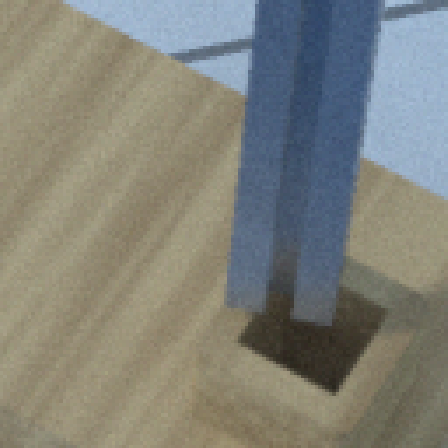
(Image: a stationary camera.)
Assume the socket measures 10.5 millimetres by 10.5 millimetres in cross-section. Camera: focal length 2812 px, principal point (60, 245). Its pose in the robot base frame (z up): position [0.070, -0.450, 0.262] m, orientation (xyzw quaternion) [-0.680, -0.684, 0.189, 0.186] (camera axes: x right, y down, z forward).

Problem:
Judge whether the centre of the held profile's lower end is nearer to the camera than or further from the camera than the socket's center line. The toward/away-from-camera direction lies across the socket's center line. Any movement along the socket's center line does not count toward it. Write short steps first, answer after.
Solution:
Lower end at (286, 276), socket at (313, 326)
Gap along the axis ≈ 1.2 mm
Pushed straight in, it lands at (285, 283)
Its miss has a component of 38.7 px further from the camera
Scale that way ≈ 9.34 px/mm
Offset = 38.7 / 9.34 = 4.1 mm
=> Further
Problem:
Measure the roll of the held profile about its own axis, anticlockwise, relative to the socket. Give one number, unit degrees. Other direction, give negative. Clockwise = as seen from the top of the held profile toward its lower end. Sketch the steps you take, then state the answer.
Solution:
Across its lower end, its midline runs from (233, 267) to (339, 286)
Matched to the socket, that would run from (239, 254) to (334, 298)
So it's rolled about 20° anticlockwise
=> 20
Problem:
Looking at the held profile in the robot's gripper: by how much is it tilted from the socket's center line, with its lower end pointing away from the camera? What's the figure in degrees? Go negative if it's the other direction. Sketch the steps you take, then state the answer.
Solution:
Lower end at (286, 276)
30 mm back along its center line: (317, 40)
If it were straight, that would be at (310, 96)
The difference has a component of 61.2 px further from the camera
At about 9.78 px/mm, that's 61.2 / 9.78 = 6.3 mm
Its top leans asin(6.3 / 30) = 12° that way, so its lower end points nearer to the camera
=> -12
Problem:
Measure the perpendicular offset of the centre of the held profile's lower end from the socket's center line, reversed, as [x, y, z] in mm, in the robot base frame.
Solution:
[4.6, 2.4, 0.0]
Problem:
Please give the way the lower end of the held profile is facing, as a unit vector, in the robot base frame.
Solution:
[0.21, -0.03, -0.98]
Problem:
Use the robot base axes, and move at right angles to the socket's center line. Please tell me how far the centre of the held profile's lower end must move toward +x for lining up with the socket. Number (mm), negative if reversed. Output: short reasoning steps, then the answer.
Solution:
Move to the right ≈ 3.1 mm, along [0.16, 0.99, 0.00]
Move further from the camera ≈ -4.1 mm, along [-0.99, 0.16, 0.00]
x: 3.1 × 0.16 + -4.1 × -0.99 = 4.6 mm
=> 4.6
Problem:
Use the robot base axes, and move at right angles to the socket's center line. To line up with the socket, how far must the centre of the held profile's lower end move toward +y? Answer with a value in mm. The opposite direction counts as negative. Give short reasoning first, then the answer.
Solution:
Move to the right ≈ 3.1 mm, along [0.16, 0.99, 0.00]
Move further from the camera ≈ -4.1 mm, along [-0.99, 0.16, 0.00]
y: 3.1 × 0.99 + -4.1 × 0.16 = 2.4 mm
=> 2.4
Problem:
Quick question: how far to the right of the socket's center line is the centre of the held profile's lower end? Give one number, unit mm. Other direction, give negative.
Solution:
-3.1
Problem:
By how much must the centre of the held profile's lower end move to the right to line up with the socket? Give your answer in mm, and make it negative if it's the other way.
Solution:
3.1
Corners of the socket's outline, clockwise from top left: (292, 258), (391, 310), (335, 395), (235, 341)
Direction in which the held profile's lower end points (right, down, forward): [-0.03, 0.68, 0.73]
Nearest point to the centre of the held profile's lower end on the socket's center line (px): (314, 319)
